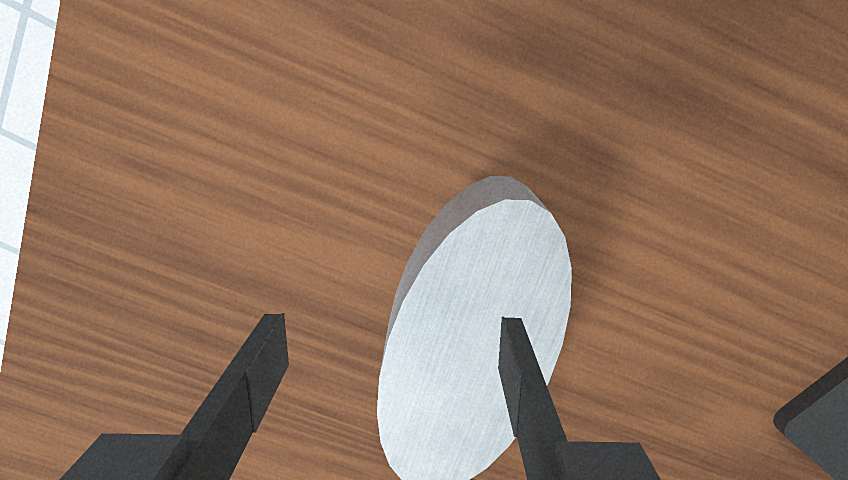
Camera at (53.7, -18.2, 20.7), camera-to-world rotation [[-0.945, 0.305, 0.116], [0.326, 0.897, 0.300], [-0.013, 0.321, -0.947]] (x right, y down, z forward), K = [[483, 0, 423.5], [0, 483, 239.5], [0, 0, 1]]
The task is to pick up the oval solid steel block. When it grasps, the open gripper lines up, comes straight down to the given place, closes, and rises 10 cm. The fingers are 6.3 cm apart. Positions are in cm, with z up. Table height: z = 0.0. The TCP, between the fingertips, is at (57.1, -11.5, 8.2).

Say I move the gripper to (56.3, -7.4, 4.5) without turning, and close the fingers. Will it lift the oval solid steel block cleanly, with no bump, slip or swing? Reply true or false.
false

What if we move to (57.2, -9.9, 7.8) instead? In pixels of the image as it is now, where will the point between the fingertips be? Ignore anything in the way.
(408, 378)

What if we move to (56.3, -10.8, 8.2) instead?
(428, 353)

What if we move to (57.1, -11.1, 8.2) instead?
(398, 353)

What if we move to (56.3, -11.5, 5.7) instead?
(420, 296)

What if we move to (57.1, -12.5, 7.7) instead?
(383, 306)

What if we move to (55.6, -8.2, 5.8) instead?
(470, 372)

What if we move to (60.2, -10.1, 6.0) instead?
(330, 367)
